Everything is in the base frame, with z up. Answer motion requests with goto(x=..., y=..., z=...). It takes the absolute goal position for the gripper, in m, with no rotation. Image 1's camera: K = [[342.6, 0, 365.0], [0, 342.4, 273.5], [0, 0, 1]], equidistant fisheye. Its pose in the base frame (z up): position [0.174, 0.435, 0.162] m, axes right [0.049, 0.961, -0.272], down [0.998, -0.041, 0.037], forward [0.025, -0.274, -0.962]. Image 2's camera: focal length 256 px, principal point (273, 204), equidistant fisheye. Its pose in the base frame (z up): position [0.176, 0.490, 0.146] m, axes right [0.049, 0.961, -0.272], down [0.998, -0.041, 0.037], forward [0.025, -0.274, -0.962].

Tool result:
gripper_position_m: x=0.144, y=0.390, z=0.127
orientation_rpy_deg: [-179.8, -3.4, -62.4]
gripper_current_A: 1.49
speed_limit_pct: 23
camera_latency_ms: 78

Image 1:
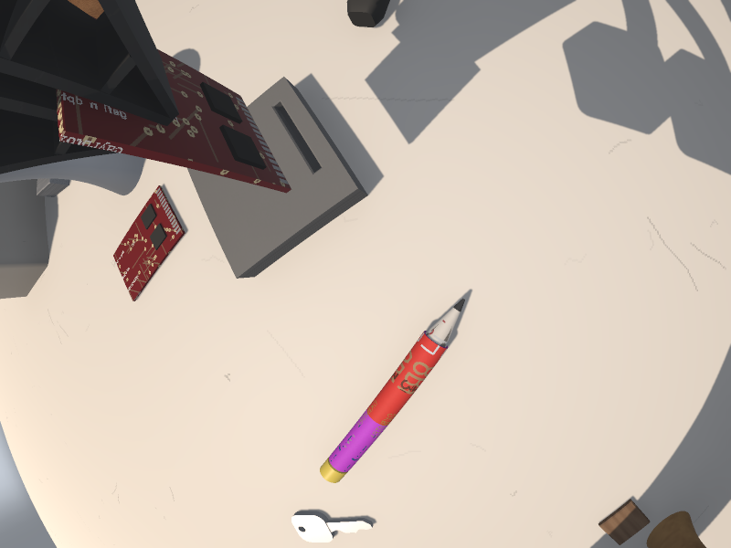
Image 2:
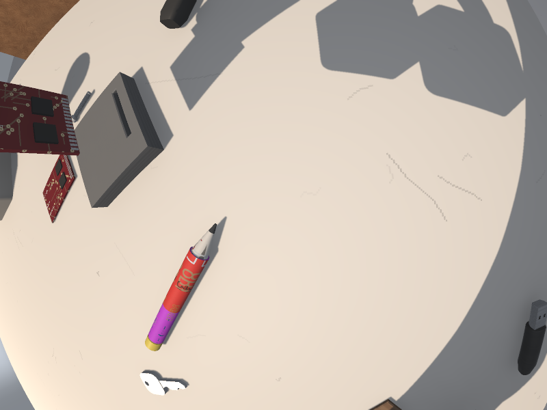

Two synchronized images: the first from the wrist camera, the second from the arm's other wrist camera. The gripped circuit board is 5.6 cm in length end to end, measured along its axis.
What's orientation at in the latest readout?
[-179.8, -3.4, -62.4]
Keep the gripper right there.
goto(x=0.144, y=0.390, z=0.127)
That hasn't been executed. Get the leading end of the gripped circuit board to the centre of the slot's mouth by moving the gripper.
goto(x=0.128, y=0.382, z=0.092)
